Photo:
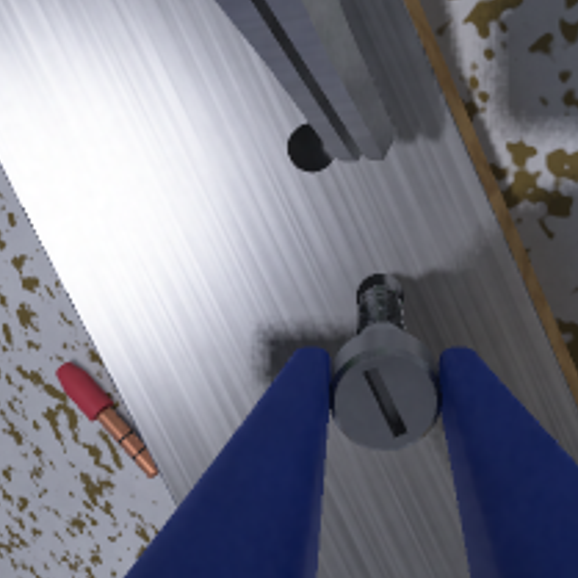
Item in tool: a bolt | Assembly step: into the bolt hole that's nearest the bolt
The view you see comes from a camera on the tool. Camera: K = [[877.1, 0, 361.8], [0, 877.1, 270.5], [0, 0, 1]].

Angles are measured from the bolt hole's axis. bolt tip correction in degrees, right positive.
-4

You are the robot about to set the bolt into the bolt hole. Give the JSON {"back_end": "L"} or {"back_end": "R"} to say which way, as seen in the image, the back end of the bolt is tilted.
{"back_end": "L"}

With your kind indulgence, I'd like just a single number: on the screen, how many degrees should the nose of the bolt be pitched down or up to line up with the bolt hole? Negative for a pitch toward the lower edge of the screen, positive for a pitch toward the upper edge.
-9°

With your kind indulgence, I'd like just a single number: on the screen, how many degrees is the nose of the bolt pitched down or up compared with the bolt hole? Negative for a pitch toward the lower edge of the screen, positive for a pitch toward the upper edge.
+9°

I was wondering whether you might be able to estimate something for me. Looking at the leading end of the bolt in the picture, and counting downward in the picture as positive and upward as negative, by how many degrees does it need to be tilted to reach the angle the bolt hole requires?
+9°

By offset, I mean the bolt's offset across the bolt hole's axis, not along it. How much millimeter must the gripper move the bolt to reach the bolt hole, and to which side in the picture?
0.9 mm to the right

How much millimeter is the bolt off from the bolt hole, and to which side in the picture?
0.9 mm to the left
